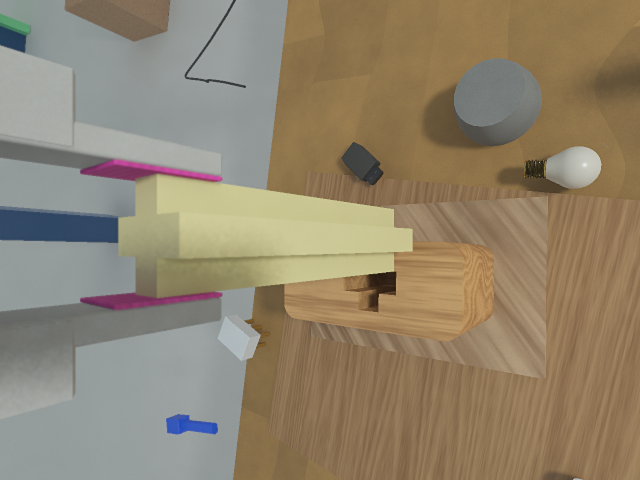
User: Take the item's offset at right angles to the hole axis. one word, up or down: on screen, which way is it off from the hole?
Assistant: up

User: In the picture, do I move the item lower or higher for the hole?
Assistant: Move it lower in the picture.

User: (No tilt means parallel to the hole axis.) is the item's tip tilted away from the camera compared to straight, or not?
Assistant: no

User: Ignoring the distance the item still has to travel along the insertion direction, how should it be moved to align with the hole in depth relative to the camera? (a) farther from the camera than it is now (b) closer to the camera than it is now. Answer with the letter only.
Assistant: a

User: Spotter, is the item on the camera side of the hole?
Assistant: Yes

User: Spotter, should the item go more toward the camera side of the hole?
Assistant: No
